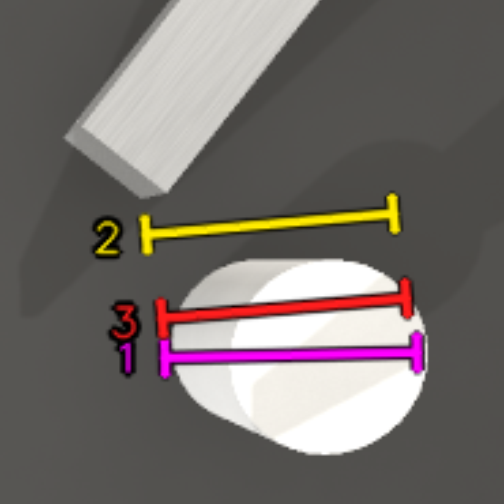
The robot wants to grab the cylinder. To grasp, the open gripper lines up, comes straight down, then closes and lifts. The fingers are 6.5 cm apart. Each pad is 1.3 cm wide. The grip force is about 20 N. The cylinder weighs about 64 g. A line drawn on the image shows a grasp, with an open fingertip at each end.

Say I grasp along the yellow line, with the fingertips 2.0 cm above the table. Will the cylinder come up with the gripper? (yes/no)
no
